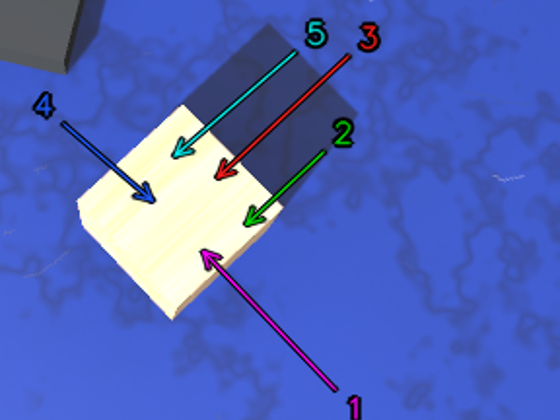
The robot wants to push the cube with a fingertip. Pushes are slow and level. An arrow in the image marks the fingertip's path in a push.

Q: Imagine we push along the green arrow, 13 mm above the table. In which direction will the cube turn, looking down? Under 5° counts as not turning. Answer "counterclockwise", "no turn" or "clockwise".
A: clockwise
